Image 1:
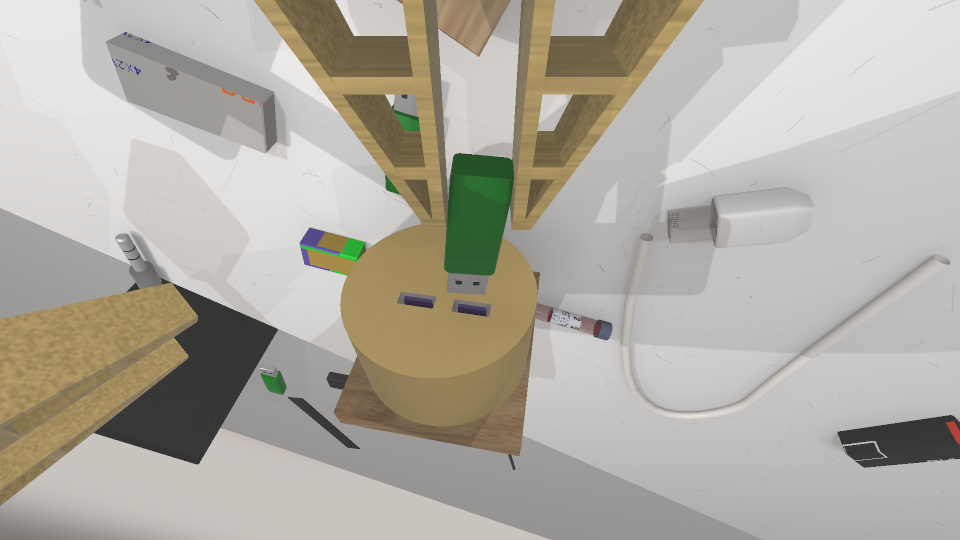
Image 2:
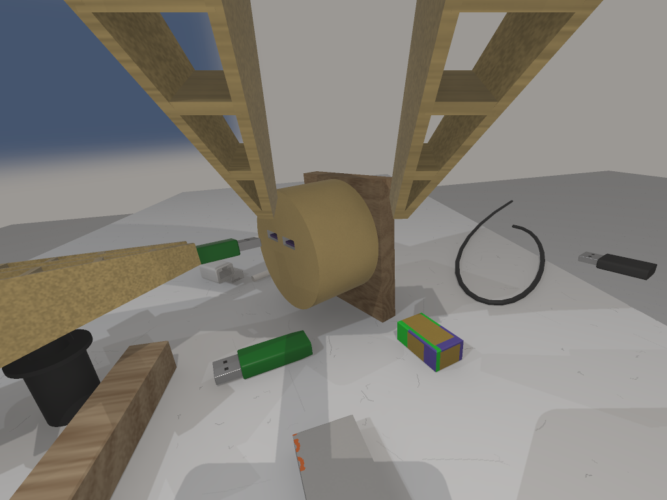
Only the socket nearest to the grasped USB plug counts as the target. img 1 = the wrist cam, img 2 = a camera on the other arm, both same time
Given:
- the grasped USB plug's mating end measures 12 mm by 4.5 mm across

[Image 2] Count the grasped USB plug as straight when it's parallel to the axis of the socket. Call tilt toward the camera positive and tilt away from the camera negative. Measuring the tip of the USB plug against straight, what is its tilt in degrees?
+6°
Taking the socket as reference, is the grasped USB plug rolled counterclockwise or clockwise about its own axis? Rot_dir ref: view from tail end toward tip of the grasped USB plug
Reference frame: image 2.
Counterclockwise
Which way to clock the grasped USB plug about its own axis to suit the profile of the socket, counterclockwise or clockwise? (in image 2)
Clockwise
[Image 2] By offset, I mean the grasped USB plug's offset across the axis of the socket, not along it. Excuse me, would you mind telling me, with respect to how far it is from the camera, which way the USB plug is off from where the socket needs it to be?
Too near the camera
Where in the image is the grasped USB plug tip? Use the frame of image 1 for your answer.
x=466, y=288
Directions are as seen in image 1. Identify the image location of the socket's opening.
x=471, y=307
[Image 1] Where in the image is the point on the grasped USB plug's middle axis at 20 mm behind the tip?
x=472, y=245
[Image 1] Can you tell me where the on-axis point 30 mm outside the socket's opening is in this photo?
x=469, y=244
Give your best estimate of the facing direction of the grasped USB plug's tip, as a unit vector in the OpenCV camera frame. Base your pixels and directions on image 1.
[-0.11, 0.63, 0.77]
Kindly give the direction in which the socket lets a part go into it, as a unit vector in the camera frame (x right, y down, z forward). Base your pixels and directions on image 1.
[0.00, 0.65, 0.76]
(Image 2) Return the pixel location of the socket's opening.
x=272, y=235
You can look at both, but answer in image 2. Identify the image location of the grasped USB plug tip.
x=258, y=241
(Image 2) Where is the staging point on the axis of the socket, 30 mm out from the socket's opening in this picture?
x=220, y=250
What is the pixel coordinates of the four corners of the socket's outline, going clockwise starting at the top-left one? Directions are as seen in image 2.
x=266, y=229, x=276, y=233, x=278, y=242, x=268, y=237
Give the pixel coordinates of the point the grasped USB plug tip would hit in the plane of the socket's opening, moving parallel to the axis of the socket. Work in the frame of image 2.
x=273, y=237
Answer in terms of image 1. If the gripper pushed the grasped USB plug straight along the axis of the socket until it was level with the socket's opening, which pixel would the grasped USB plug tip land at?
x=466, y=306
